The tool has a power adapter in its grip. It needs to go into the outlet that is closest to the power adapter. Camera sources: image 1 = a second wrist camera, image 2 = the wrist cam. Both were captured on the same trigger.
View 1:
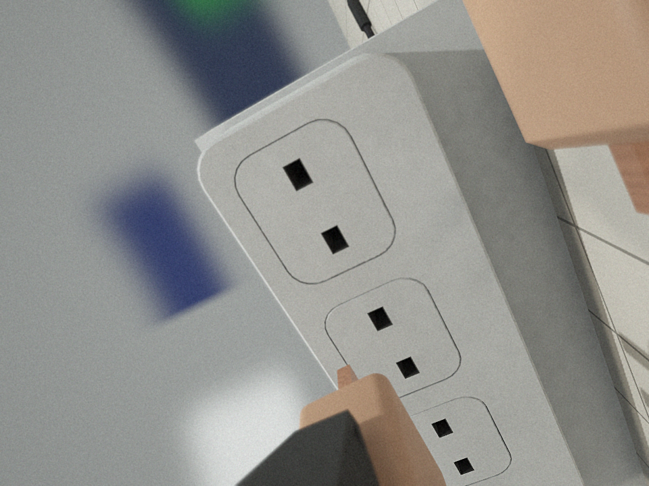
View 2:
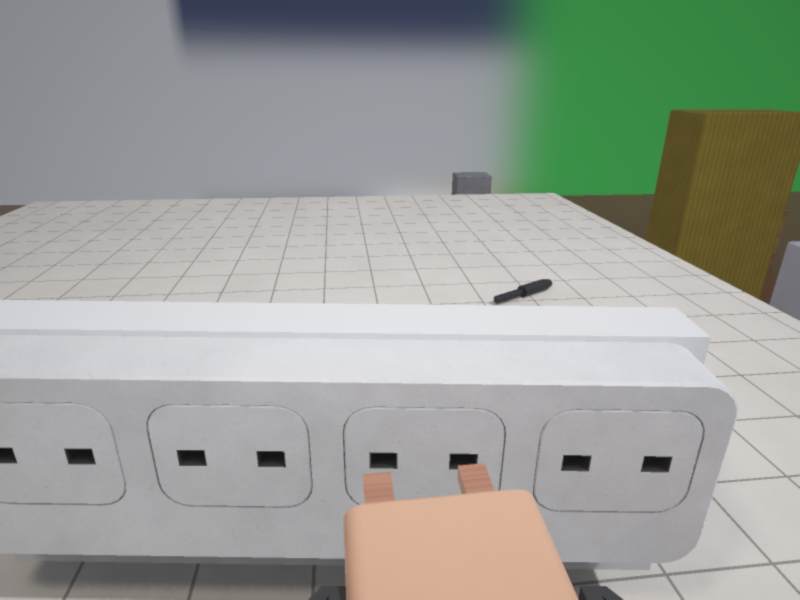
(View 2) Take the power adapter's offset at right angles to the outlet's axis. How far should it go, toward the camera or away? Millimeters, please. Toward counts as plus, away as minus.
-13 mm
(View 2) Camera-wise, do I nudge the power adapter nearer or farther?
farther
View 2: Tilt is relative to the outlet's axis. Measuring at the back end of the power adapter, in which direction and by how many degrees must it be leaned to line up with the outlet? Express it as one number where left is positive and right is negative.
+8°
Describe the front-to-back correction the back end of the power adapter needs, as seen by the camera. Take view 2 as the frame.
Leaning toward the camera
